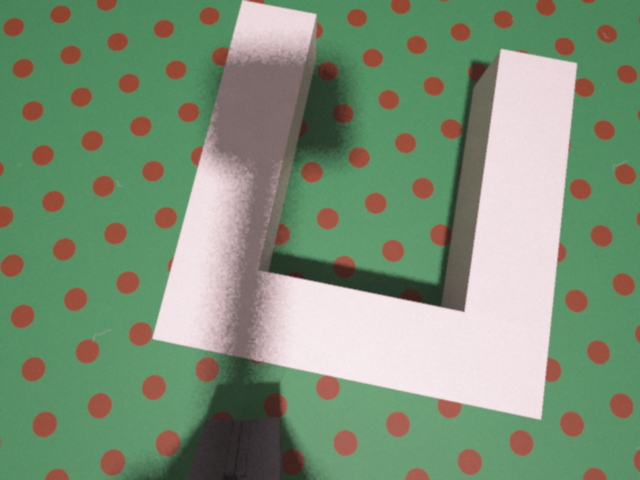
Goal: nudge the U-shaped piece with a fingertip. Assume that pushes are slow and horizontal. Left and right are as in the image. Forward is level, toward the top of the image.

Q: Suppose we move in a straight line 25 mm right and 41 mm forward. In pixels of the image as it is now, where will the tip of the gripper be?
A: [331, 287]

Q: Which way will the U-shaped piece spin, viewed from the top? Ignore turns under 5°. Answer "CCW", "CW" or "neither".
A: neither

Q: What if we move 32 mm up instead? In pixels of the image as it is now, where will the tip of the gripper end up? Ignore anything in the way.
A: [219, 472]

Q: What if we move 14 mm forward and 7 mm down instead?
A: [249, 376]
